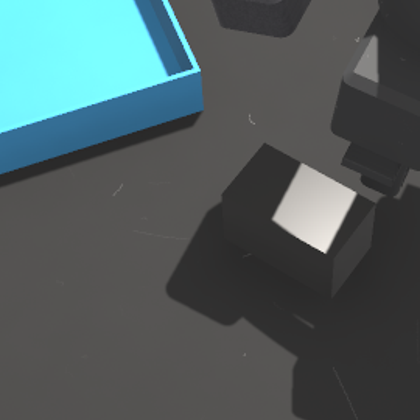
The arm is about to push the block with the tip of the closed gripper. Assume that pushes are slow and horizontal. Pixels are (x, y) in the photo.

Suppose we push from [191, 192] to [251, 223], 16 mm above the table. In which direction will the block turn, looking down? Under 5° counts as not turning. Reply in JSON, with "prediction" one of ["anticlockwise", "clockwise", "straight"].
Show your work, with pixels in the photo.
In the photo, it goes mostly right.
The center of mass is at [297, 221].
The push's line passes below the center of mass.
Pushing right, below the center of mass, turns it counterclockwise.
Answer: {"prediction": "anticlockwise"}
